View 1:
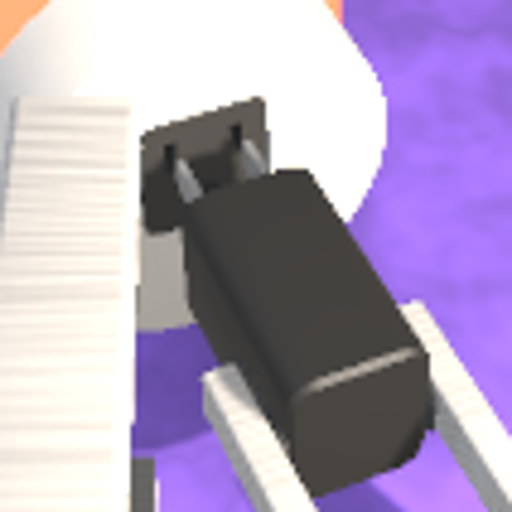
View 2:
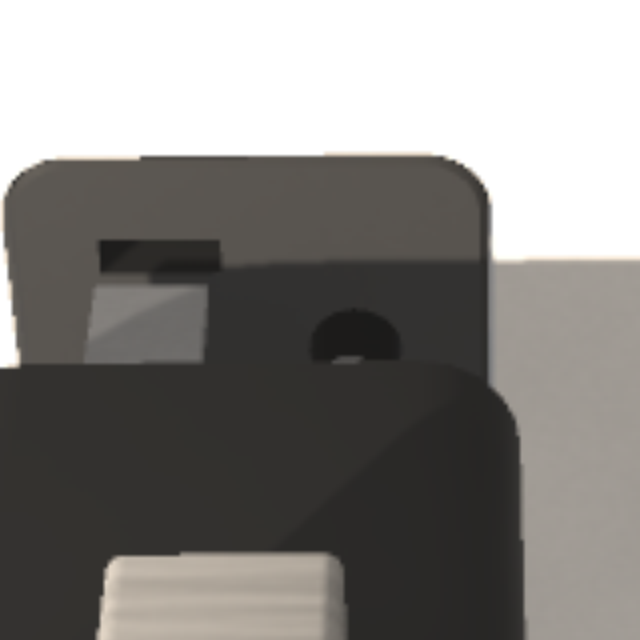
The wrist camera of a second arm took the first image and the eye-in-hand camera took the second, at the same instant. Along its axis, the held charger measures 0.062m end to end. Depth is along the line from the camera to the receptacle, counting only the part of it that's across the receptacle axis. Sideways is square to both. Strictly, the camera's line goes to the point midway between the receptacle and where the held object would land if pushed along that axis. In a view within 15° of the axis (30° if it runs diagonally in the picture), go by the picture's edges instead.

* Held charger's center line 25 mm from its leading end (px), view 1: (269, 275)
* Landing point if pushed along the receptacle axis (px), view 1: (205, 167)
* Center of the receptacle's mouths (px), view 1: (205, 168)
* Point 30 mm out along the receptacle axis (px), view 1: (270, 280)
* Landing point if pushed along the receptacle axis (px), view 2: (252, 349)
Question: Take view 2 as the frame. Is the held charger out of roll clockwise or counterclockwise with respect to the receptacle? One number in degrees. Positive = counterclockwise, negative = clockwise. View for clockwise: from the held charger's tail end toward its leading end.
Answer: 0
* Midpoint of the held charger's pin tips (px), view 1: (214, 182)
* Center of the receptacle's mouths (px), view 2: (255, 350)
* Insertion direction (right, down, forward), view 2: [-0.01, -0.68, 0.74]
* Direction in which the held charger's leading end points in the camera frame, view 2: [-0.01, -0.68, 0.74]
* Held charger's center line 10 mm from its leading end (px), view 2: (241, 489)
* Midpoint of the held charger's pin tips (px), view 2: (249, 388)
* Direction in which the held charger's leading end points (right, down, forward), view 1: [-0.38, -0.70, 0.61]
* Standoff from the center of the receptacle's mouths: 4.1 mm
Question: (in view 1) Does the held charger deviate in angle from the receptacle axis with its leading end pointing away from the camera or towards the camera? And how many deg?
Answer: 0°
